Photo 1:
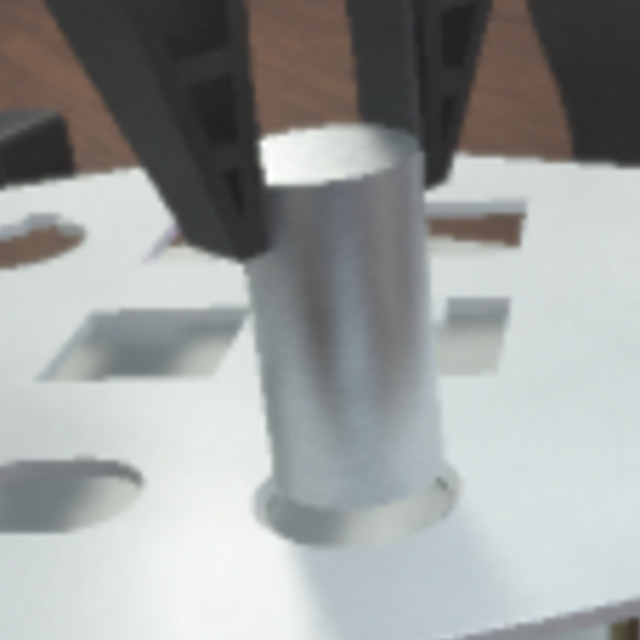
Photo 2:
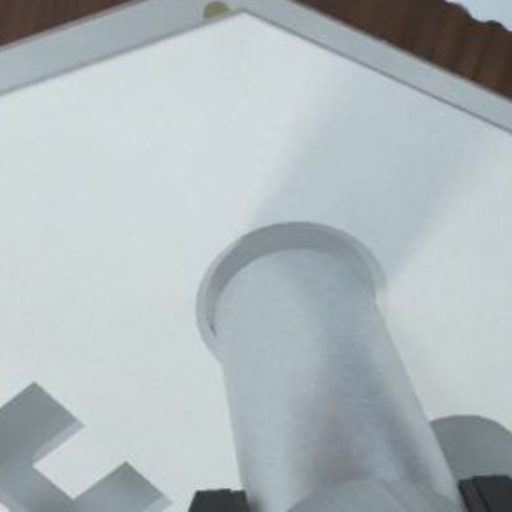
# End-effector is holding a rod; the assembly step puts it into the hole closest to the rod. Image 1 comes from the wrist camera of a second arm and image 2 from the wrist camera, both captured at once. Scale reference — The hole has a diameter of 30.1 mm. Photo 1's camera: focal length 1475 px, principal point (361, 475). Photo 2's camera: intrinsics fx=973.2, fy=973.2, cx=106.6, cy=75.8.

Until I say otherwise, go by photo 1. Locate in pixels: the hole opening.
(356, 493)
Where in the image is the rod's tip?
(359, 466)
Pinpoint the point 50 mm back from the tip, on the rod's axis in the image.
(325, 161)
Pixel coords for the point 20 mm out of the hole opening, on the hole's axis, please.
(343, 381)
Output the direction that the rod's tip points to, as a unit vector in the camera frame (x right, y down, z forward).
[0.10, 0.88, 0.47]
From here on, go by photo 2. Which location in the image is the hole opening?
(292, 306)
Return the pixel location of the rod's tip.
(294, 319)
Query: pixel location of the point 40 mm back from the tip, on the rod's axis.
(347, 496)
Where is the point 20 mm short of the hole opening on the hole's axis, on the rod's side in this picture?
(313, 380)
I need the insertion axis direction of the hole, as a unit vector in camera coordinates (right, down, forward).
[0.01, -0.35, 0.94]
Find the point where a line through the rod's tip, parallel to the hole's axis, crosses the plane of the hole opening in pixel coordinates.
(289, 302)
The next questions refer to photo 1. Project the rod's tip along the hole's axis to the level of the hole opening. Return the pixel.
(362, 493)
